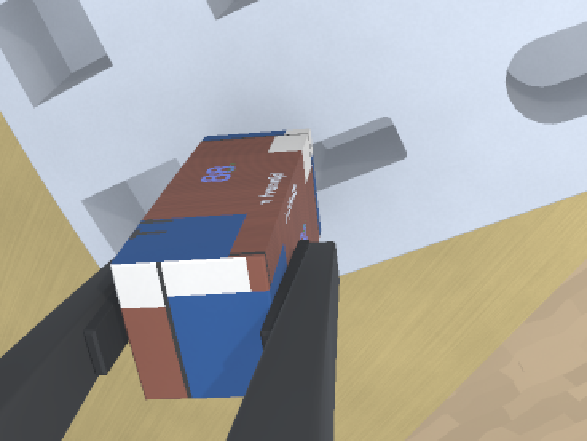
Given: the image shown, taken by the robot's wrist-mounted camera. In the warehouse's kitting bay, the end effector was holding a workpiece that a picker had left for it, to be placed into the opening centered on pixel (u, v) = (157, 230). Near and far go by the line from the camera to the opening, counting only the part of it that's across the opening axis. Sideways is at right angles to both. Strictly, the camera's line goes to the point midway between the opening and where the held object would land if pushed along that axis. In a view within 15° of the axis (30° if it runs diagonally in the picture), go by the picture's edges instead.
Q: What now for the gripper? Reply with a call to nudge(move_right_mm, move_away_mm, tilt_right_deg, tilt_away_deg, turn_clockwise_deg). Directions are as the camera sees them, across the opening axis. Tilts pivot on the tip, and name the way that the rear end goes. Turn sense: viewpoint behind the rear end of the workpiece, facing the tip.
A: nudge(-18.3, 29.0, 1, 9, -20)
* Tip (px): [263, 183]
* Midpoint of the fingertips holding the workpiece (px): [231, 261]
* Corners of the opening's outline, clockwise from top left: [80, 200], [175, 157], [237, 259], [143, 294]
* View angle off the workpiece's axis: 22°
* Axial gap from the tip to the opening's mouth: 2.7 mm
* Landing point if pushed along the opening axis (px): [265, 177]
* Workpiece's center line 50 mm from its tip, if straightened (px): [211, 315]
